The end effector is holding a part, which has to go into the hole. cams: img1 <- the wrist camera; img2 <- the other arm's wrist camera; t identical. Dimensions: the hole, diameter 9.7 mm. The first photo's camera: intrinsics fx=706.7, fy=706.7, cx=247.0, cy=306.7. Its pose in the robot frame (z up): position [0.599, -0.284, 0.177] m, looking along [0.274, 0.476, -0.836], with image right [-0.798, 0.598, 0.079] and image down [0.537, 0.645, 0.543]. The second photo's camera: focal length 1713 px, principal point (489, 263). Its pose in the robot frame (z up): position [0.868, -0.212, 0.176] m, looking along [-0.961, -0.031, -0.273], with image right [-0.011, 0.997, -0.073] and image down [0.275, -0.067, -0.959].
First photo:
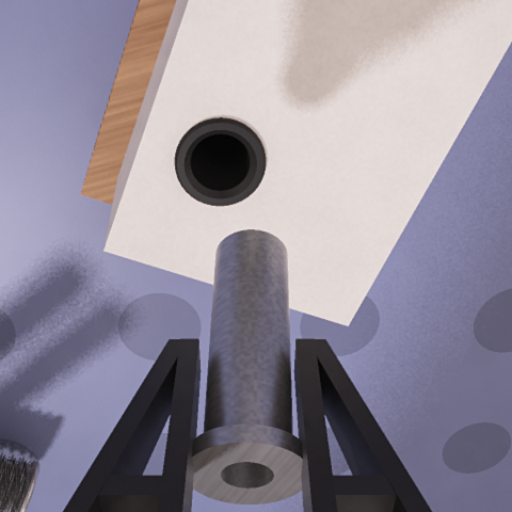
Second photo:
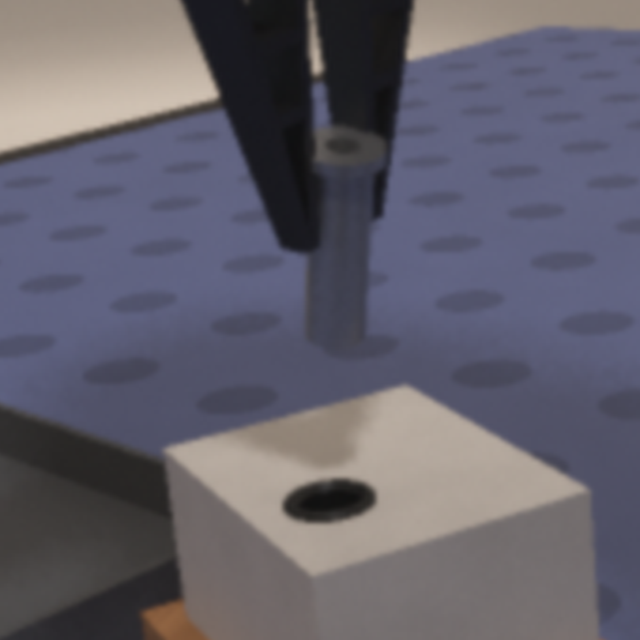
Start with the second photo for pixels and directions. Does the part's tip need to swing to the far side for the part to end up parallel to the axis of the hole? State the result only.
No
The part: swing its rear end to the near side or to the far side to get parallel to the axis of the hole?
Far side
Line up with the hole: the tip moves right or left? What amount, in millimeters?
Left, 3.5 mm
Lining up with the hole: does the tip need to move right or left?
Left
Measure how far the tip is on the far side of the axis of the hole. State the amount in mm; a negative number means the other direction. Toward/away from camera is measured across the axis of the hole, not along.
0.4
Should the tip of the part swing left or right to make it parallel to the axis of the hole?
Right
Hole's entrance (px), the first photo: (220, 165)
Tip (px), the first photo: (251, 256)
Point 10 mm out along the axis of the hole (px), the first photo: (223, 190)
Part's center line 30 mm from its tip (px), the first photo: (247, 460)
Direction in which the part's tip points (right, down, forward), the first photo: [0.02, -0.74, 0.67]
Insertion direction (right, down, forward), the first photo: [-0.08, -0.54, 0.84]
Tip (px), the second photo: (335, 333)
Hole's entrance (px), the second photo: (329, 496)
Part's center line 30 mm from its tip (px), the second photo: (342, 156)
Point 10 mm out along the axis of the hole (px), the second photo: (322, 436)
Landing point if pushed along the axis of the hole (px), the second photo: (351, 492)
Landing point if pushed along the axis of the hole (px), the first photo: (237, 177)
